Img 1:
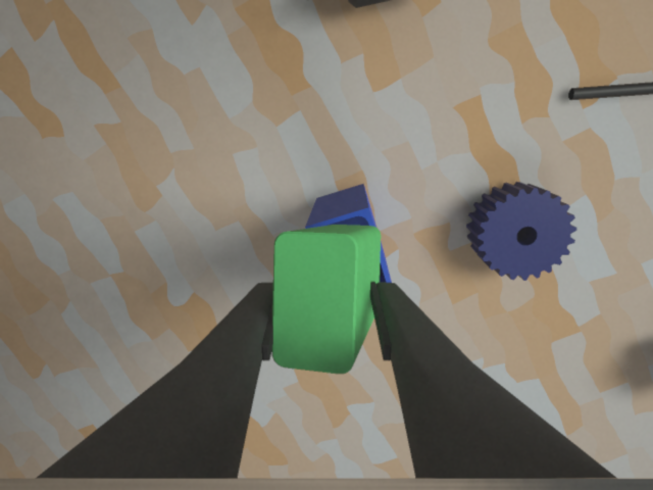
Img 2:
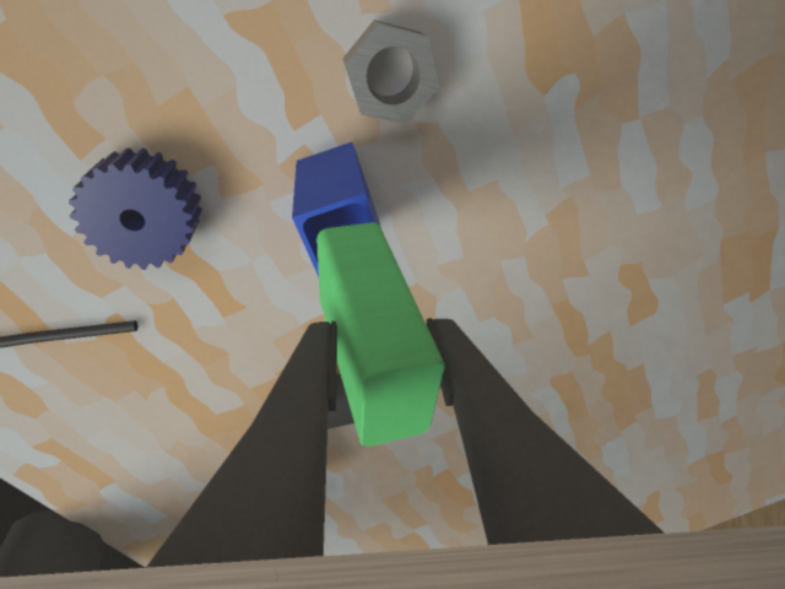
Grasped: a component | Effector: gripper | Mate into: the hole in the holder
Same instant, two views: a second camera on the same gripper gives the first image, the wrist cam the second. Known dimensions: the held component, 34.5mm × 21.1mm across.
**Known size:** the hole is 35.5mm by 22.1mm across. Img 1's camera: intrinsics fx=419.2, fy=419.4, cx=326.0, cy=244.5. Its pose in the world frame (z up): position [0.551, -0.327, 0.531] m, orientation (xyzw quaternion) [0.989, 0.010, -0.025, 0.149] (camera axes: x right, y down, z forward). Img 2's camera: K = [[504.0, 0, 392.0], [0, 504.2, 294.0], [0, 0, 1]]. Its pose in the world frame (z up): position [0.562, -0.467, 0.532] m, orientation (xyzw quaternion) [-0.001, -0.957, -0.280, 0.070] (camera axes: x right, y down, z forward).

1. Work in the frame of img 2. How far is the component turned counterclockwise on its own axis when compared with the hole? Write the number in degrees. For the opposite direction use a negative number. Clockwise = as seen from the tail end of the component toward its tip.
-17.9
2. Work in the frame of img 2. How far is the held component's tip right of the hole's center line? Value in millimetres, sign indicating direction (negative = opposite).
0.0
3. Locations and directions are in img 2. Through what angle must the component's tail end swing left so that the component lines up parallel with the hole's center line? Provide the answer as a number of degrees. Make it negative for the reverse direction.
8.7
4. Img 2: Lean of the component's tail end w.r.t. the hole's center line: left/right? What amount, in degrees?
8.7° right
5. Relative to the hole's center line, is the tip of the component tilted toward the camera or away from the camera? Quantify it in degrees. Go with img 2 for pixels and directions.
13.2° toward
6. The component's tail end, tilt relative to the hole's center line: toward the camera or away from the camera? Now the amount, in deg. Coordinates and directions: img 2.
13.2° away
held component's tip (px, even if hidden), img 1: (351, 270)
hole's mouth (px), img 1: (351, 263)
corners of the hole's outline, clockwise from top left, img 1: (310, 229), (365, 213), (390, 295), (338, 309)
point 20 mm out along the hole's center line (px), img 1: (351, 282)
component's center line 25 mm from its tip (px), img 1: (338, 281)
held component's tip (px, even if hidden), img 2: (348, 265)
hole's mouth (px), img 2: (347, 254)
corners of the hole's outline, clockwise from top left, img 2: (299, 220), (361, 199), (391, 284), (335, 303)
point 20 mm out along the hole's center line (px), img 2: (351, 283)
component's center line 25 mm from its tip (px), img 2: (368, 318)
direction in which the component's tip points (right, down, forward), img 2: [-0.29, -0.68, 0.67]
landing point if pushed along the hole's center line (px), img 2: (347, 254)
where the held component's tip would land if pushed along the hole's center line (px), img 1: (351, 263)
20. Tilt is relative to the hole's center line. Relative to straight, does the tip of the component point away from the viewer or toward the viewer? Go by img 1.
away
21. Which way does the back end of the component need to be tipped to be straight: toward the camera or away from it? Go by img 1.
The back end needs to be tipped away from the camera.
